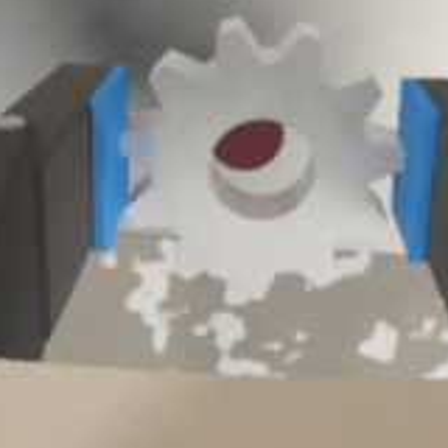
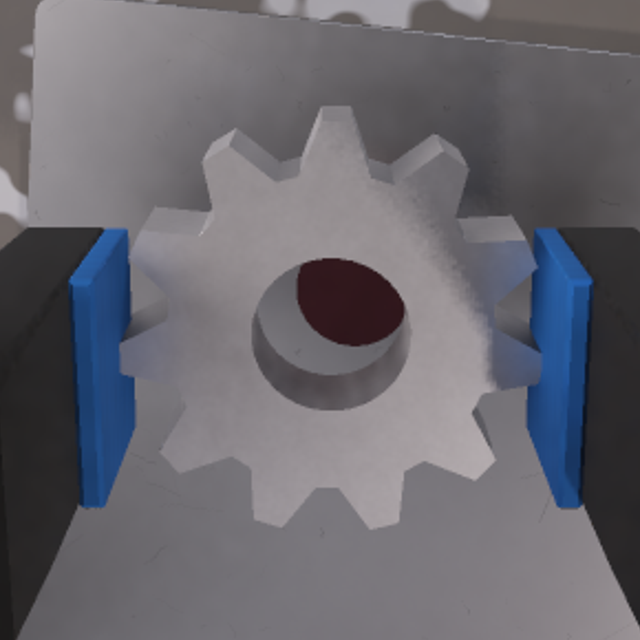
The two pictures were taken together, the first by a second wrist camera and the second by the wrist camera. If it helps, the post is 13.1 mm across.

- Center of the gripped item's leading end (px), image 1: (261, 147)
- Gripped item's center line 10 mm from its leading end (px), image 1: (261, 167)

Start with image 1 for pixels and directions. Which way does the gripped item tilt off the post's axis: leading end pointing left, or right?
Right

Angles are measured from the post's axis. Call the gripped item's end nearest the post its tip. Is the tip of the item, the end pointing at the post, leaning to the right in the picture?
Yes
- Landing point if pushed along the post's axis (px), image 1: (257, 135)
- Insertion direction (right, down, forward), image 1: [-0.11, -0.27, 0.96]

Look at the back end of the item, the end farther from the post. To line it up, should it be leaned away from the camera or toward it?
Away

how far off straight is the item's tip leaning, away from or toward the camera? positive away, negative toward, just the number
+2.3°
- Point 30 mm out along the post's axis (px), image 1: (266, 199)
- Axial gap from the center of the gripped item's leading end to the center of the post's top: 7 mm
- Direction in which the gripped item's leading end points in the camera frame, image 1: [0.00, -0.26, 0.96]
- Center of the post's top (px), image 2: (353, 290)

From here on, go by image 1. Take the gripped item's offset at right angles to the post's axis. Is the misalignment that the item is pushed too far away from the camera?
Yes

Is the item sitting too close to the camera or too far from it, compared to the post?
Too far
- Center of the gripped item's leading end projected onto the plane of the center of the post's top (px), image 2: (337, 288)
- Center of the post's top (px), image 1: (246, 134)
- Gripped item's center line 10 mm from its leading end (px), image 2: (331, 332)
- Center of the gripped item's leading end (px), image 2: (331, 304)
